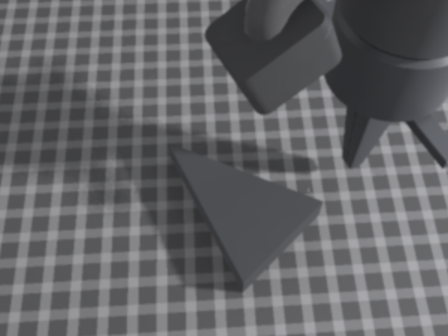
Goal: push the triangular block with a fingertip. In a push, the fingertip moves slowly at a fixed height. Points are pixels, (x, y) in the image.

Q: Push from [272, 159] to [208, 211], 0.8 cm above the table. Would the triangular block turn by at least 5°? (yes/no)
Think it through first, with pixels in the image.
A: In the image, it goes mostly left.
The center of mass is at [243, 212].
The push's line passes above the center of mass.
Pushing left, above the center of mass, turns it counterclockwise.
Answer: yes
